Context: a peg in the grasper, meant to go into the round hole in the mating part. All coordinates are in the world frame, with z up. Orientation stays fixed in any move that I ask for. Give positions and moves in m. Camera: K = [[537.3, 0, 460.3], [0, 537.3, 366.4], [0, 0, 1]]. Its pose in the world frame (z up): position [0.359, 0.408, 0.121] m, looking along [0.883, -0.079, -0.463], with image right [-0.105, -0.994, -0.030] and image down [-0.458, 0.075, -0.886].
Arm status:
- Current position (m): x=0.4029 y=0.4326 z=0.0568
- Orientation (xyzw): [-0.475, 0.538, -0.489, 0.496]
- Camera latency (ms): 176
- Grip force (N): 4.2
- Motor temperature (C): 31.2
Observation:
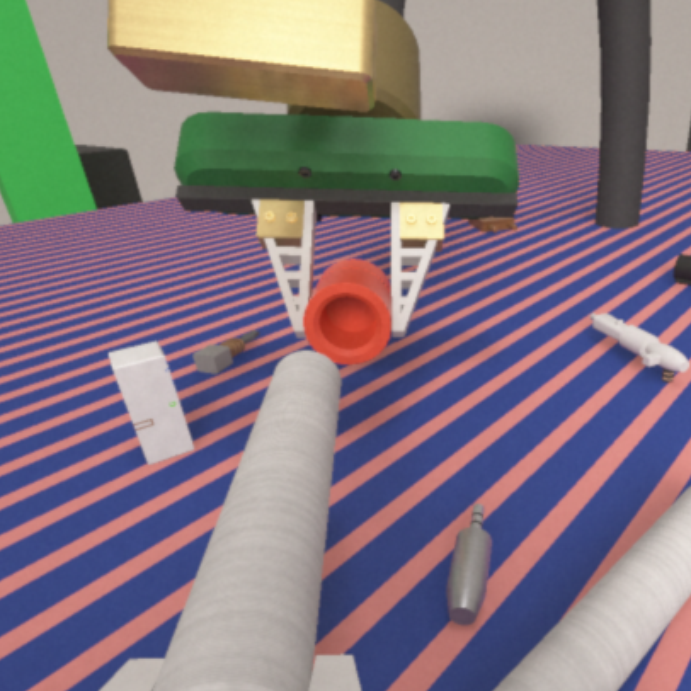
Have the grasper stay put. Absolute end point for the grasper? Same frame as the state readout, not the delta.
x=0.4029 y=0.4326 z=0.0568
